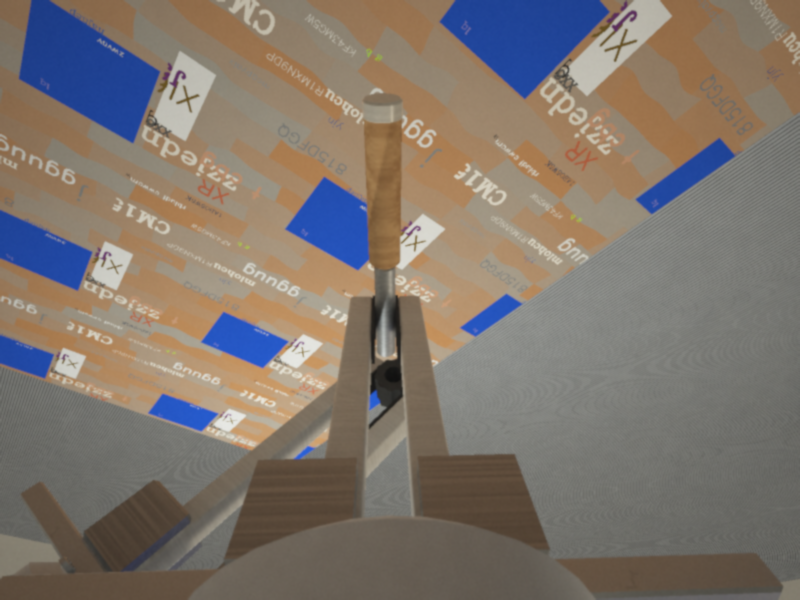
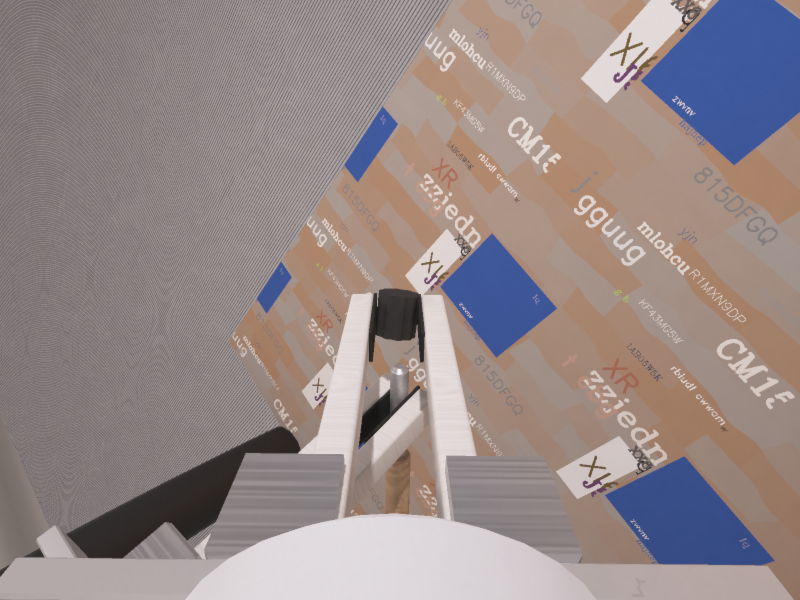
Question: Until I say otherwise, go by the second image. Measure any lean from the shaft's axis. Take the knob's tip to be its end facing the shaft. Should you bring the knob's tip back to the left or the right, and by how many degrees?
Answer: The right, 6°

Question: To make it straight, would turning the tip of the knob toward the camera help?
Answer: No

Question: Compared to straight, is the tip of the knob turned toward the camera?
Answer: Yes

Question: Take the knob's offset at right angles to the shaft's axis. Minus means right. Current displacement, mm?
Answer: 2 mm

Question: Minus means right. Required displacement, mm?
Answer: -2 mm

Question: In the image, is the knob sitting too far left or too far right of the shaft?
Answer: Left

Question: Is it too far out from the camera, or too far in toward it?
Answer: Too far out from the camera, 2 mm.

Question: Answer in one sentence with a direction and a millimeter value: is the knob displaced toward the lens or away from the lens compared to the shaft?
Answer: It is displaced 2 mm away from the lens.

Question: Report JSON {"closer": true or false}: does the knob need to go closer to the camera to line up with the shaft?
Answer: {"closer": true}
